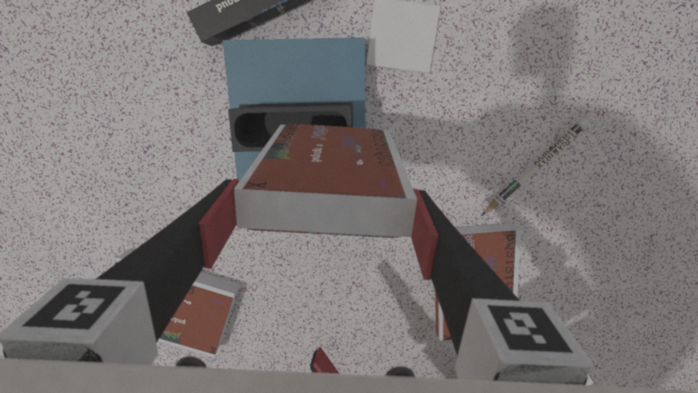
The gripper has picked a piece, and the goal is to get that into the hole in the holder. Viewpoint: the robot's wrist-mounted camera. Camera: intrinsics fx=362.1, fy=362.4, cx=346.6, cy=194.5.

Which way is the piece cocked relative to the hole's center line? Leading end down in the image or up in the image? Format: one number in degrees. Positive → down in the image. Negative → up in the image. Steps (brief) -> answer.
Leading end at (333, 140)
50 mm back along its center line: (330, 169)
If it were straight, that would be at (331, 153)
The difference has a component of 16.1 px down in the image
At about 2.04 px/mm, that's 16.1 / 2.04 = 7.9 mm
Its back end leans asin(7.9 / 50) = 9° that way, so its leading end points up in the image
Answer: -9

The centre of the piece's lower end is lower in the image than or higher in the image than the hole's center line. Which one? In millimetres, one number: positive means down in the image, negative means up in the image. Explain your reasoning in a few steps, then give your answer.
Leading end at (333, 140), hole at (290, 129)
Gap along the axis ≈ 5.4 mm
Pushed straight in, it lands at (334, 139)
Its miss has a component of 10.3 px down in the image
Scale that way ≈ 1.61 px/mm
Offset = 10.3 / 1.61 = 6.4 mm
Answer: 6.4

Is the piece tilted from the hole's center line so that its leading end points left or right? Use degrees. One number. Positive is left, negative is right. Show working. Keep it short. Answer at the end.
Leading end at (333, 140)
50 mm back along its center line: (330, 169)
If it were straight, that would be at (331, 153)
The difference has a component of 2.0 px left
At about 2.06 px/mm, that's 2.0 / 2.06 = 1.0 mm
Its back end leans asin(1.0 / 50) = 1° that way, so its leading end points right
Answer: -1

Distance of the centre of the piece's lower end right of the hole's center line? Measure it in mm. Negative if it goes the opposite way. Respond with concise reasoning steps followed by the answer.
Leading end at (333, 140), hole at (290, 129)
Gap along the axis ≈ 5.4 mm
Pushed straight in, it lands at (334, 139)
Its miss has a component of 42.9 px right
Scale that way ≈ 1.6 px/mm
Offset = 42.9 / 1.6 = 26.8 mm
Answer: 26.8

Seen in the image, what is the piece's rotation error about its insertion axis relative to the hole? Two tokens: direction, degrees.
clockwise 5

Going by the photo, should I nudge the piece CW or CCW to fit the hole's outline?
Nudge it 5° CCW.

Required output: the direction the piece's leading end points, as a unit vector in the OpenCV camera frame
[0.00, -0.41, 0.91]

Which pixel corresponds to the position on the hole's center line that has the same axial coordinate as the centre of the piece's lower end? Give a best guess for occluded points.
(289, 130)
